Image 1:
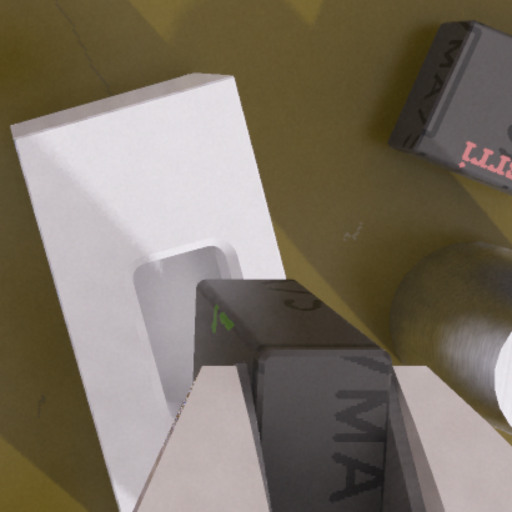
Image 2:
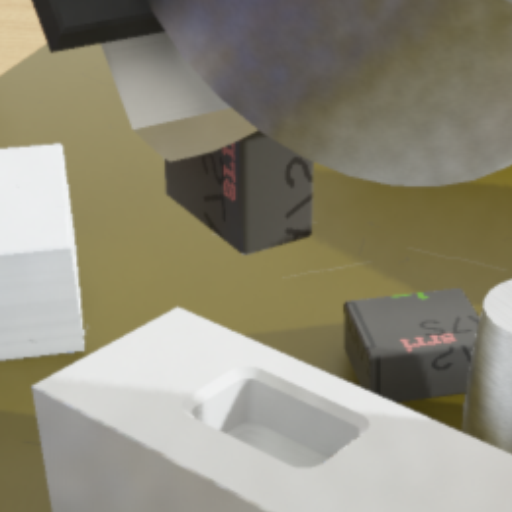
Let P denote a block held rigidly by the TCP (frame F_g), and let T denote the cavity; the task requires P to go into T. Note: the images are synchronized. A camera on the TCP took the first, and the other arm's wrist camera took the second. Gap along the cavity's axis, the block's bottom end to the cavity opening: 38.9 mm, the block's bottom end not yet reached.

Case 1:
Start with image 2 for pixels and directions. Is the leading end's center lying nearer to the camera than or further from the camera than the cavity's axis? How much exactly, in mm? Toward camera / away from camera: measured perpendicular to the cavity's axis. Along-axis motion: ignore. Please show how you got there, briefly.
Image 2: leading end at x=237, y=215, cavity at x=274, y=414
Image 1: leading end at x=243, y=375, cavity at x=199, y=337
Let g be the gap along the axis, d the offset away from image 2's camera, and s the offset to the right in image 2
s ≈ -4.9 mm
In image 2 it looks 34.3 mm out along the axis: 0.82 g + 0.57 d + 0.01 s = 34.3
In image 1 it looks 1.8 mm across the axis (right is positive): 0.92 d + 0.4 s = 1.8
Solving: g = 39.0 mm, d = 4.1 mm
Answer: 4.1 mm further
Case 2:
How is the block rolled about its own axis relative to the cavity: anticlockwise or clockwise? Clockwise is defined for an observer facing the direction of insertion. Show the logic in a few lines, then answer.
Across its leading end, its midline runs from x=204, y=224 to x=269, y=206
Matched to the cavity, that would run from x=210, y=227 to x=262, y=202
So it's rolled about 16° clockwise
Answer: clockwise
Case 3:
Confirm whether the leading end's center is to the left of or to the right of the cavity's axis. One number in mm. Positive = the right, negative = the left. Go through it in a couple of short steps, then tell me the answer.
Leading end at x=237, y=215, cavity at x=274, y=414
Gap along the axis ≈ 38.9 mm
Pushed straight in, it lands at x=247, y=403
Its miss has a component of 26.3 px to the left
Scale that way ≈ 5.38 px/mm
Offset = 26.3 / 5.38 = 4.9 mm
Answer: -4.9
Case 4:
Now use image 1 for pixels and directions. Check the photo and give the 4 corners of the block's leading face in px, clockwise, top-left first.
x=199, y=281, x=295, y=281, x=286, y=466, x=192, y=466
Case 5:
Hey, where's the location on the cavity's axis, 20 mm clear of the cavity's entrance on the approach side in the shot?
x=225, y=373
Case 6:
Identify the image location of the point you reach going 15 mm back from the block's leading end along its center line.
x=277, y=418
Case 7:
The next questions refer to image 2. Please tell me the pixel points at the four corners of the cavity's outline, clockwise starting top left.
x=184, y=405, x=246, y=367, x=366, y=423, x=306, y=466
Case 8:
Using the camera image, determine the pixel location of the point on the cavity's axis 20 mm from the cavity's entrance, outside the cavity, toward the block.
x=270, y=321
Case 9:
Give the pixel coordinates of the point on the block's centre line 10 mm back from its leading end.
x=236, y=161
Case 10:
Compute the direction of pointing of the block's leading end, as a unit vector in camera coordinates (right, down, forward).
[-0.03, 0.83, 0.56]
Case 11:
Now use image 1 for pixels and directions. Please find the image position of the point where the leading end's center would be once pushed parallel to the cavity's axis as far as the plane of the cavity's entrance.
x=187, y=304
